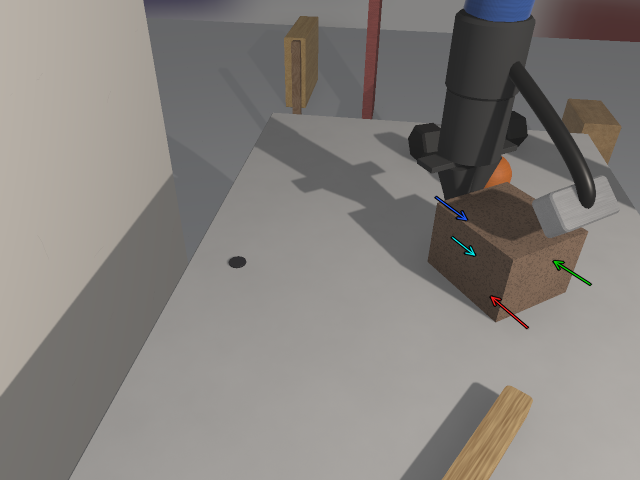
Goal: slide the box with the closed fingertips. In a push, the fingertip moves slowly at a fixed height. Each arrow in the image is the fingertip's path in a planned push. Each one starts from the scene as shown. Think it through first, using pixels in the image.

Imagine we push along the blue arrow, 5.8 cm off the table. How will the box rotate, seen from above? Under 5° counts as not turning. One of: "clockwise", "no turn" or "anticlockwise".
Center of mass: (501, 247)
Path: (436, 197) to (466, 219)
Looking along the push, its line passes 2.3 cm right of the center of mass.
Pushing on the right turns it counterclockwise.
Answer: anticlockwise

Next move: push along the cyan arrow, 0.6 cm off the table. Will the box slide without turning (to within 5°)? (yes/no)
Center of mass: (501, 247)
Path: (452, 237) to (474, 254)
The line of the push goes through the center of mass.
That leaves almost no lever to turn it.
Answer: yes
